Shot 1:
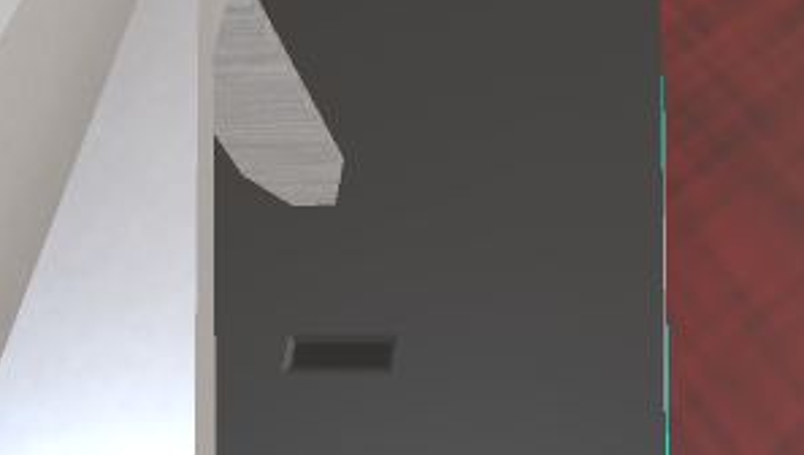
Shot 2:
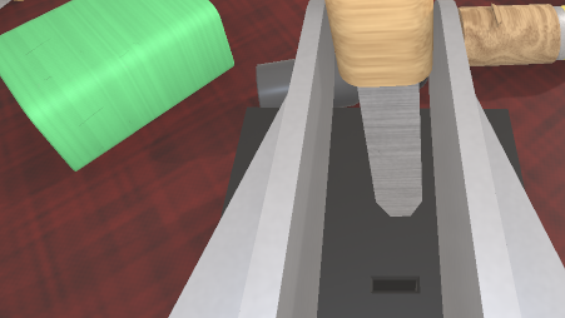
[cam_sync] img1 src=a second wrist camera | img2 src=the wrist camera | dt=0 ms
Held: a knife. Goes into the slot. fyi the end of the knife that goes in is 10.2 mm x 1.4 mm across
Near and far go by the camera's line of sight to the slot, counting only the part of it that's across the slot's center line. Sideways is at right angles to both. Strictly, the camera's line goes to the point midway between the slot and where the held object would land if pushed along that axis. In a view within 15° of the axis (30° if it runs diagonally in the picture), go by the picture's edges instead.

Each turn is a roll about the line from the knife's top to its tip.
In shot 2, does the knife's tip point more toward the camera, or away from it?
Away
